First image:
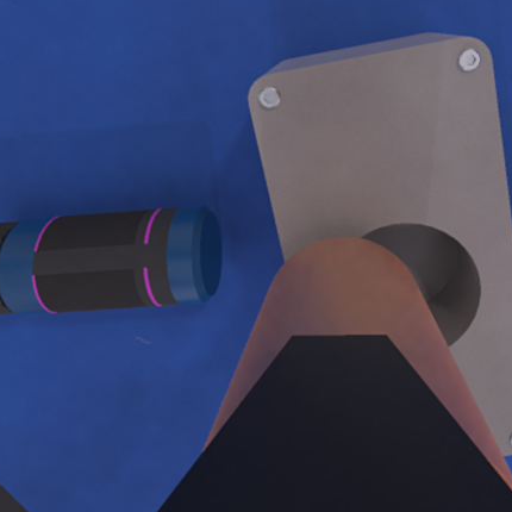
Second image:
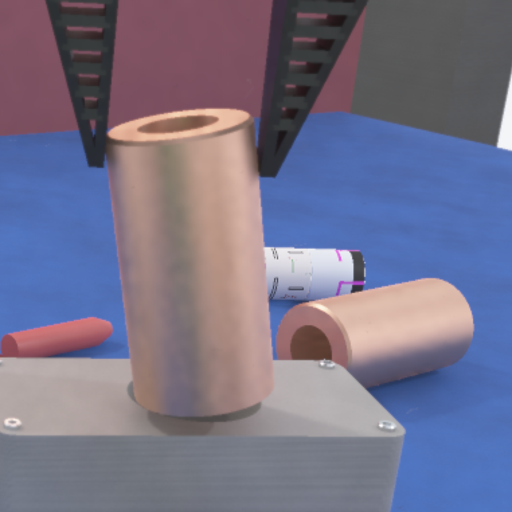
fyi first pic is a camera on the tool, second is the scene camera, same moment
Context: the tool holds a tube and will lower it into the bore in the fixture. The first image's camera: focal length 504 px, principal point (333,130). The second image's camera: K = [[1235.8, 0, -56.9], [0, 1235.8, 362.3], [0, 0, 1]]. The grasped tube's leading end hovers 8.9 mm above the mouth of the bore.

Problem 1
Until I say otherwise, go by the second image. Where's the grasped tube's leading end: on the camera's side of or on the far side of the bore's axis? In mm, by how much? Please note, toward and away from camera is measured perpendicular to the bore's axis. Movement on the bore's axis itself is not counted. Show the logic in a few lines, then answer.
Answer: The second image: leading end at (203,388), bore at (193,395)
The first image: leading end at (343,315), bore at (405,294)
Let g be the gap along the axis, d the offset away from the second image's camera, and s the offset to the right in the second image
s ≈ 2.6 mm
In the second image it looks 2.2 mm out along the axis: 0.93 g + 0.37 d = 2.2
In the first image it looks -16.0 mm across the axis (right is positive): 0.93 d - 0.36 s = -16.0
Solving: g = 8.8 mm, d = -16.2 mm
Answer: Camera's side, 16.2 mm

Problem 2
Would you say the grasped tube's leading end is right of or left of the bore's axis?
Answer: Right

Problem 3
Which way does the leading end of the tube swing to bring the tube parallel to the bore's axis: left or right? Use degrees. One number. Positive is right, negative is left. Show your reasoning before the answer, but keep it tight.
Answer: Leading end at (203,388)
50 mm back along its center line: (187,220)
If it were straight, that would be at (224,218)
The difference has a component of 36.5 px left
At about 3.73 px/mm, that's 36.5 / 3.73 = 9.8 mm
Its rear end leans asin(9.8 / 50) = 11° that way, so its leading end points right
Answer: -11
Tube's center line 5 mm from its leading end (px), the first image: (344,323)
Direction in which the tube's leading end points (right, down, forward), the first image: [0.01, -0.01, 1.00]
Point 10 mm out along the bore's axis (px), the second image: (197,364)
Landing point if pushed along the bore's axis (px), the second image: (200,416)
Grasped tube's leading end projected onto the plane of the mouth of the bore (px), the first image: (343,296)
